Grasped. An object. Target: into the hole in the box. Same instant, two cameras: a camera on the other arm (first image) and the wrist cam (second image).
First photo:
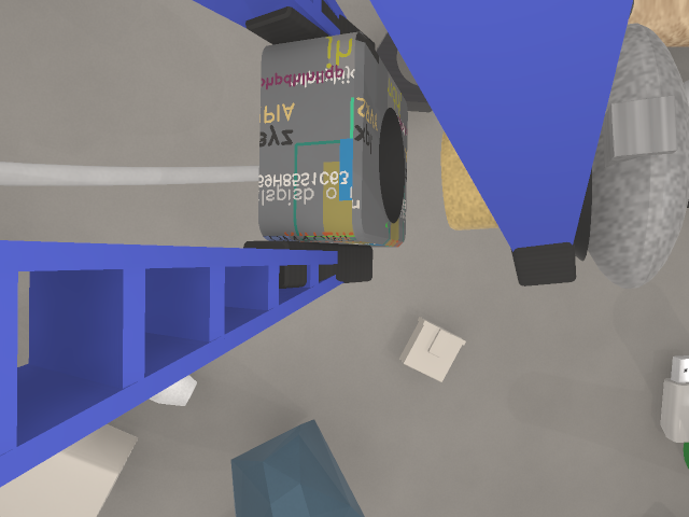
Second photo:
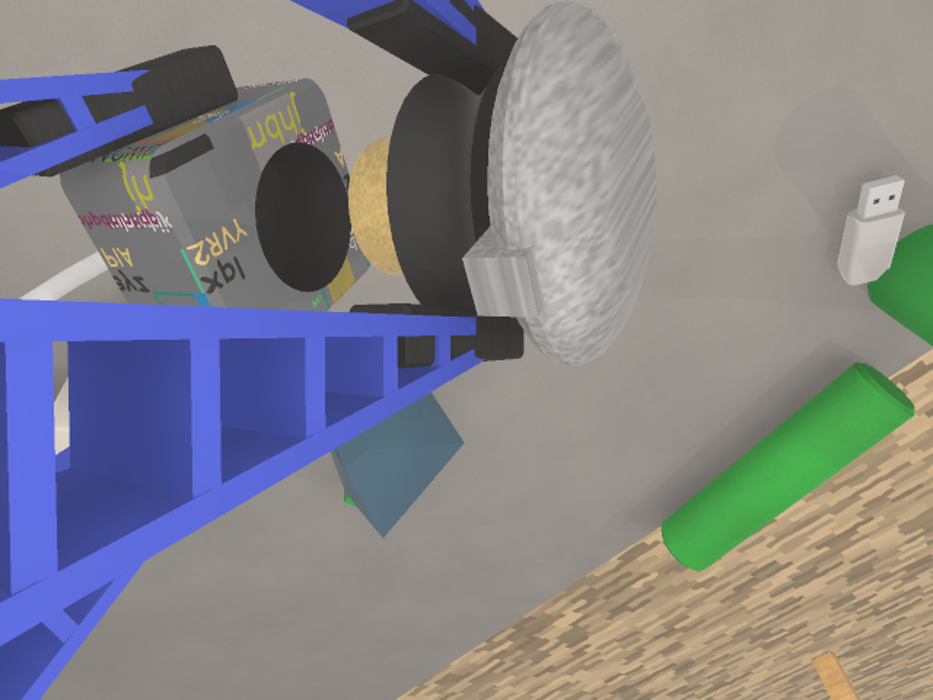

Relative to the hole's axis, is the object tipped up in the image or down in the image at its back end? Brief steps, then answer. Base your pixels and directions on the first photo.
Tip at x=449, y=179
30 mm back along its center line: x=595, y=165
If it were straight, that would be at x=594, y=173
The difference has a component of 8.7 px up in the image
At about 4.87 px/mm, that's 8.7 / 4.87 = 1.8 mm
Its back end leans asin(1.8 / 30) = 3° that way, so its tip points down in the image
So: Up
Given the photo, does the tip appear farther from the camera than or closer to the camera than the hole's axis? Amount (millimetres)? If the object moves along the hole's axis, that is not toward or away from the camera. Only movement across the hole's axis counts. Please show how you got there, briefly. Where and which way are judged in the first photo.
The first photo: tip at x=449, y=179, hole at x=393, y=166
The second photo: tip at x=389, y=207, hole at x=308, y=218
Let g be the gap along the axis, d the offset away from the first photo's camera, and s the offset downward in the first photo
s ≈ 3.4 mm
In the first photo it looks 12.8 mm out along the axis: 0.97 g + 0.22 d = 12.8
In the second photo it looks -1.7 mm across the axis (down is positive): -0.58 d + 0.81 s = -1.7
Solving: g = 11.5 mm, d = 7.7 mm
So: 7.7 mm farther
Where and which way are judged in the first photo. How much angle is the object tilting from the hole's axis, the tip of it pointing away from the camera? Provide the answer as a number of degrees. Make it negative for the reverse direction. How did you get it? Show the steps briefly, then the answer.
If it were straight, the object would be seen about 84° from end-on
It's seen about 82° from end-on
Its back end leans 84 - 82 = 2° closer to the camera, so its tip points farther from the camera
So: 2
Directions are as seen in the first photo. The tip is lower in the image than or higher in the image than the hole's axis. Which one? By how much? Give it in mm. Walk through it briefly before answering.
Tip at x=449, y=179, hole at x=393, y=166
Gap along the axis ≈ 11.4 mm
Pushed straight in, it lands at x=400, y=181
Its miss has a component of 15.1 px down in the image
Scale that way ≈ 4.4 px/mm
Offset = 15.1 / 4.4 = 3.4 mm
So: 3.4 mm lower
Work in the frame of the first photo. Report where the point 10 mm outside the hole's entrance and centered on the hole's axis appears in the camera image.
x=438, y=164
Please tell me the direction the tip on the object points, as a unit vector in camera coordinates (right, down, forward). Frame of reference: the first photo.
[-0.93, 0.04, 0.36]
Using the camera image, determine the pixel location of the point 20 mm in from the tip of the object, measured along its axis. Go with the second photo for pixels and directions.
x=491, y=200
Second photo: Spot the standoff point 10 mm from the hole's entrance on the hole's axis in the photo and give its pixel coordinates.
x=356, y=218
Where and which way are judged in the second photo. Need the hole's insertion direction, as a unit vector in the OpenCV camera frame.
[-0.91, -0.07, 0.42]
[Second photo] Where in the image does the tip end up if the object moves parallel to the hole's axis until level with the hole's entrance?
x=336, y=209
